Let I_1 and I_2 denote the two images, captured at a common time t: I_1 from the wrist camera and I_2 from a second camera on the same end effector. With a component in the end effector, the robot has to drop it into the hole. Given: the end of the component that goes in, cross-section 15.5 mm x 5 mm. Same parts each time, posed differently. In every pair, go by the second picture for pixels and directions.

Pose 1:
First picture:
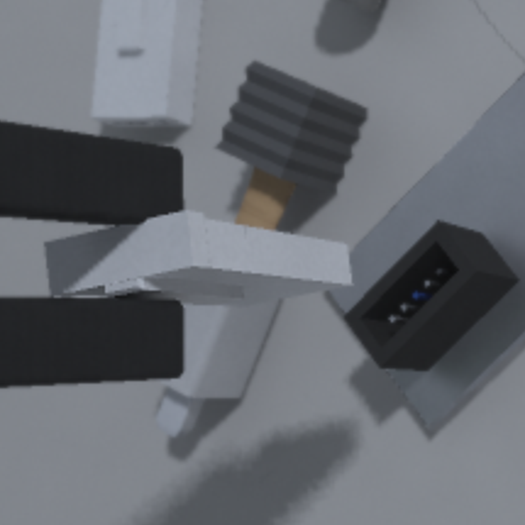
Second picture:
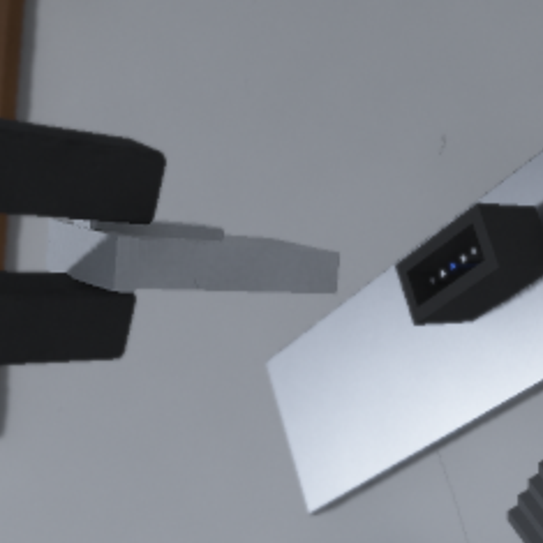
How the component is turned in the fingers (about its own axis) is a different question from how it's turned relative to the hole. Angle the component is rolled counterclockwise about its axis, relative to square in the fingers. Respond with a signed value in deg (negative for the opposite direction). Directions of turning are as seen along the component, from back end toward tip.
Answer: 10

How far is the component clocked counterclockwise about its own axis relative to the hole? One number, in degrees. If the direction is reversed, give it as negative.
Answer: -33

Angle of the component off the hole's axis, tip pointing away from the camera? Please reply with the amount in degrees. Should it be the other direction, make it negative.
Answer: -2

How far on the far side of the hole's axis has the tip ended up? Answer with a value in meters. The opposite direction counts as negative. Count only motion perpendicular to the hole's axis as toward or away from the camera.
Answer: -0.0001

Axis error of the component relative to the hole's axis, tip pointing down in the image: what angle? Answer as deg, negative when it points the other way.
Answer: 3
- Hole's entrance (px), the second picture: [444, 266]
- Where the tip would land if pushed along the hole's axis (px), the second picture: [444, 265]
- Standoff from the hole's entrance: 0.0213 m

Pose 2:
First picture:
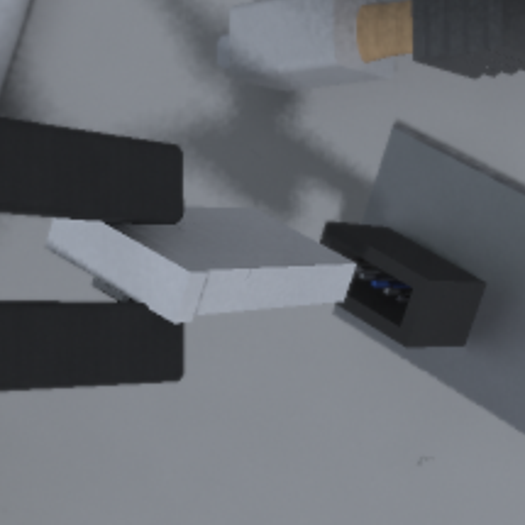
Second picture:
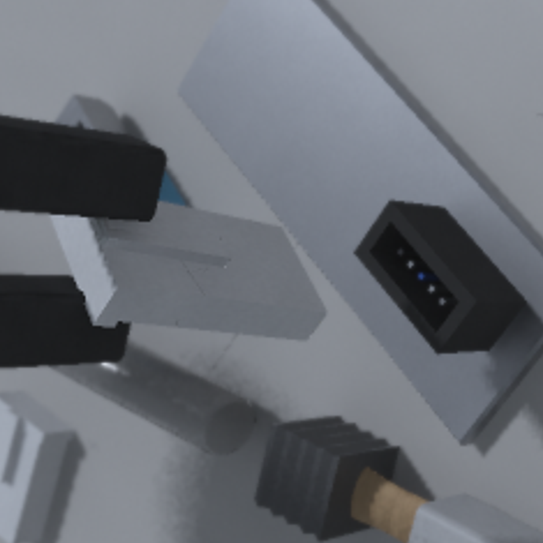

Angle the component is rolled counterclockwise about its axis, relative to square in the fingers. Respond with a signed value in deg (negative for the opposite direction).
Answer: -26

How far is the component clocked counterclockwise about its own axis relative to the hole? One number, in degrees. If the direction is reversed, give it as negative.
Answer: -2

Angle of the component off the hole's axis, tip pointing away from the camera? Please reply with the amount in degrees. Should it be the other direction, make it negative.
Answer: -7

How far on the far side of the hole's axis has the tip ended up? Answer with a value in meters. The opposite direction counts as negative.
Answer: 0.0056

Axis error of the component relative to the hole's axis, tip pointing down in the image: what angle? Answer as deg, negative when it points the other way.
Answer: 7
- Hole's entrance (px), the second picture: [413, 276]
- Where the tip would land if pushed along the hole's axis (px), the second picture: [381, 285]
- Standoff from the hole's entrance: 0.0142 m

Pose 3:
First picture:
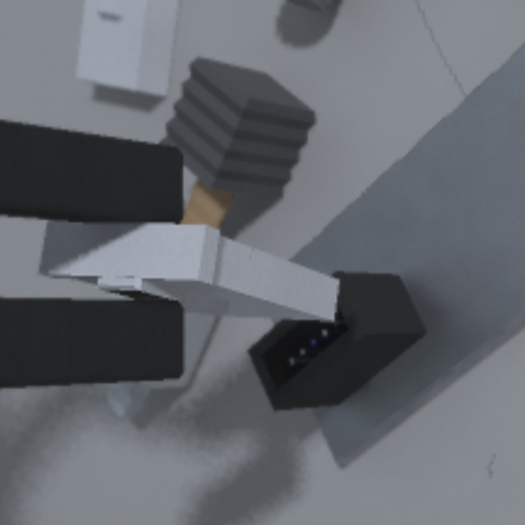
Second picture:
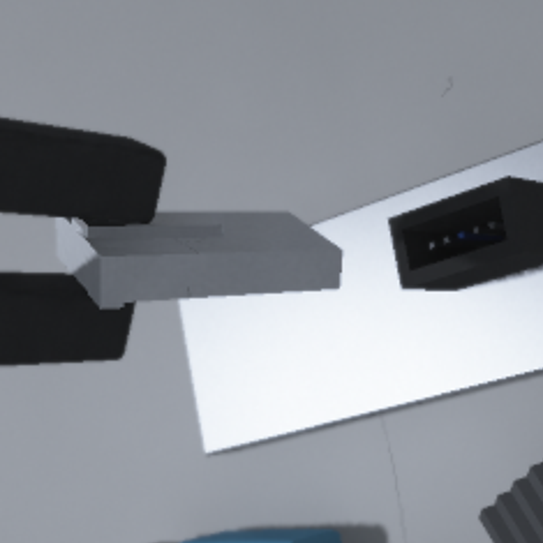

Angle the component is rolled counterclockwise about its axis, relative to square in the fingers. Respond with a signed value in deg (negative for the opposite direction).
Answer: -2

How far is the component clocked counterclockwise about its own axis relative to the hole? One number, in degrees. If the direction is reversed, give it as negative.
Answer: -33

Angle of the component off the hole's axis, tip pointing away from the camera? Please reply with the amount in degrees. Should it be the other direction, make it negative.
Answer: -19

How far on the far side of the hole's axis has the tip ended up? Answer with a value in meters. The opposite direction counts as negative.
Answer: 0.0109

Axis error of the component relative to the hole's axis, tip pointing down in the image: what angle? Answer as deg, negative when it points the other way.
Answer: -6
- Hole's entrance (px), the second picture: [453, 234]
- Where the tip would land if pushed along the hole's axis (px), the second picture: [386, 253]
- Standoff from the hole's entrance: 0.0118 m

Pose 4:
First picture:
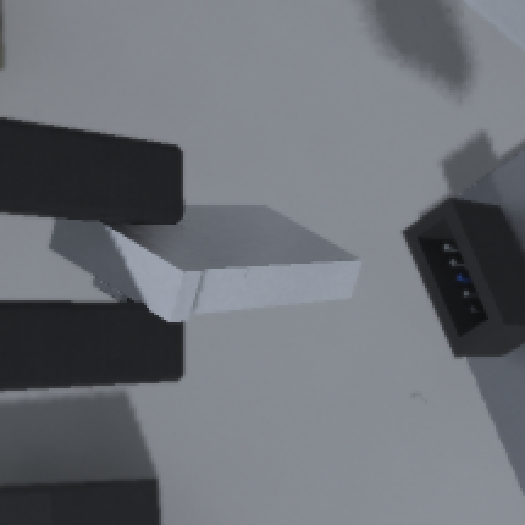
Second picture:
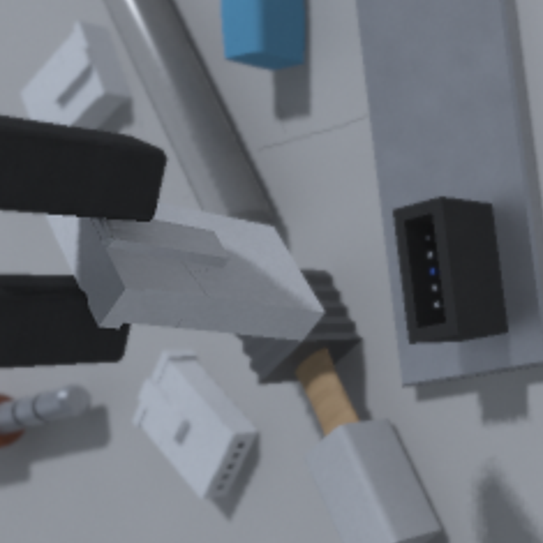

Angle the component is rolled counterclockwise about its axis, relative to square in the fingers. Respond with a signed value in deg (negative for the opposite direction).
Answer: -26

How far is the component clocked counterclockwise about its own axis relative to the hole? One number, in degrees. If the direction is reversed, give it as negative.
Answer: 36

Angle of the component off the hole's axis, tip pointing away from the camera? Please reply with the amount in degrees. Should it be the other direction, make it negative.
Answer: -1

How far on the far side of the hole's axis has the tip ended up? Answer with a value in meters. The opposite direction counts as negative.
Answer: -0.0006

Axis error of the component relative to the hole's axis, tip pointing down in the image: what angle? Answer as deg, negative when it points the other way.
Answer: 7
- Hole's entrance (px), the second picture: [424, 270]
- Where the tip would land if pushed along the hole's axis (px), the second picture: [427, 286]
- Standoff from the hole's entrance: 0.0233 m

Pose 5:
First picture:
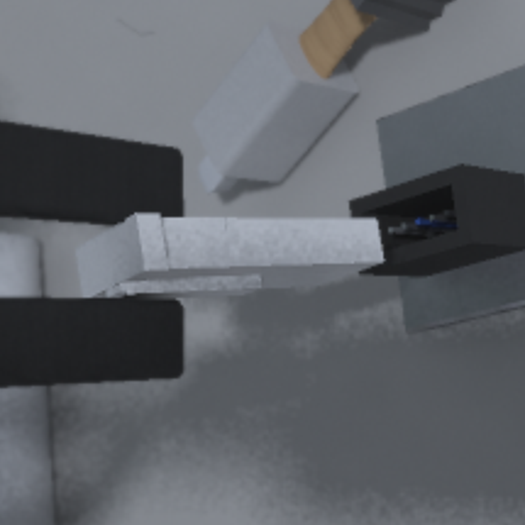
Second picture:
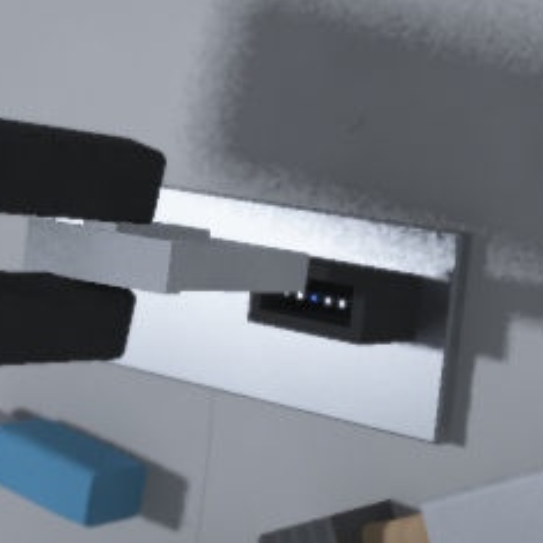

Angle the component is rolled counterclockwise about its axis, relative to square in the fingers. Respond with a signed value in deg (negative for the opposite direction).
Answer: 10

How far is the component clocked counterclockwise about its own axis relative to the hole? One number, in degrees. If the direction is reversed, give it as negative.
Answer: 0

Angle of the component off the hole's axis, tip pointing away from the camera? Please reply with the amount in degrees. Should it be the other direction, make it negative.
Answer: 11

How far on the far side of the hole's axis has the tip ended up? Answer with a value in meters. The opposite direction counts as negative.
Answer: -0.0008

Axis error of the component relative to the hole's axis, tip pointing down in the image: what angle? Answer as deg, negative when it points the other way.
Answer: 0
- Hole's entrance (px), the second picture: [305, 298]
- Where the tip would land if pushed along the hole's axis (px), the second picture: [310, 265]
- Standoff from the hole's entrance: 0.0093 m

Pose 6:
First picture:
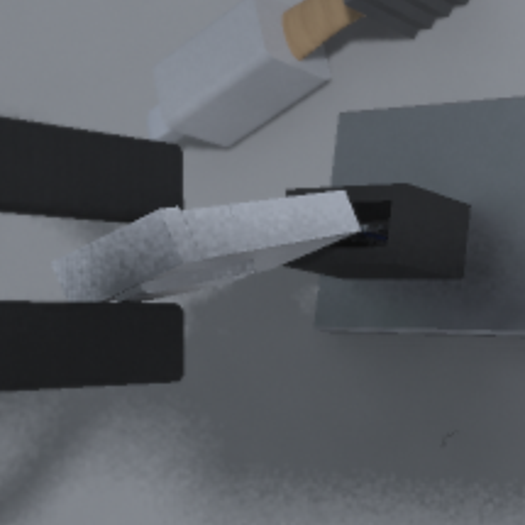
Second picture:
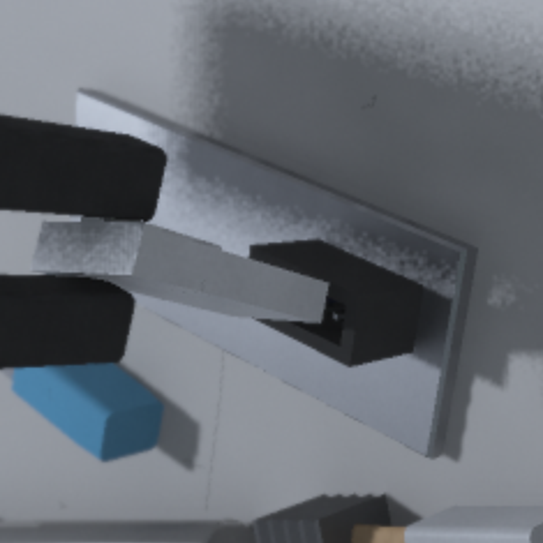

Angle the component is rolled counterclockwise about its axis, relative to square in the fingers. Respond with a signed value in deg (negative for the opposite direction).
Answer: 17

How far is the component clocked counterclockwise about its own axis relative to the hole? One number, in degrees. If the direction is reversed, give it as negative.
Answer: 17

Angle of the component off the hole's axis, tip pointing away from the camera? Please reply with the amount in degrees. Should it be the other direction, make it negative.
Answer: 4

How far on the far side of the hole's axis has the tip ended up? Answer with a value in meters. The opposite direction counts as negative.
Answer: -0.0016

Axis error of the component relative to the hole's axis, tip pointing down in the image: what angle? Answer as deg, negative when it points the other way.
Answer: 20
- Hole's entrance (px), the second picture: [298, 305]
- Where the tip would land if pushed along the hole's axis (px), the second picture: [305, 297]
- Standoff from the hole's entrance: 0.0035 m
